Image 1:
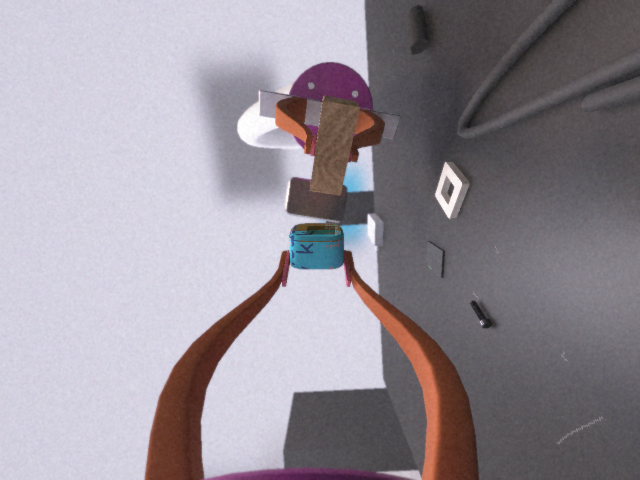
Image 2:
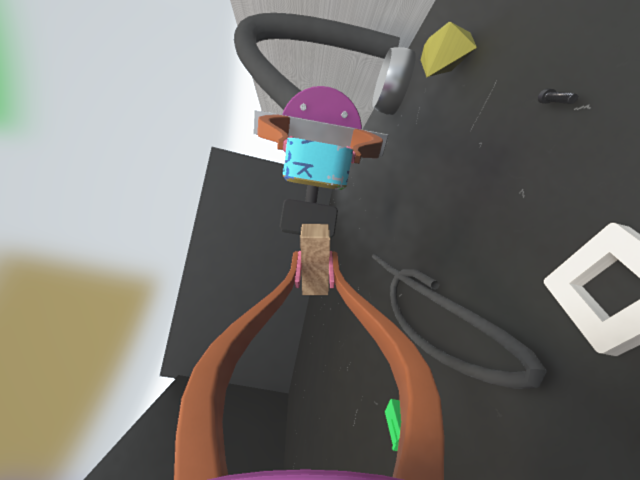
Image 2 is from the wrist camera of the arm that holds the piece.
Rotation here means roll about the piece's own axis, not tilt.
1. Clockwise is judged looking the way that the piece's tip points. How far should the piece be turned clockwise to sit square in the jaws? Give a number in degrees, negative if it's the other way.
0
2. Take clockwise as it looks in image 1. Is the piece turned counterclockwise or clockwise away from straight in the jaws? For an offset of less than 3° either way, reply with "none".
none
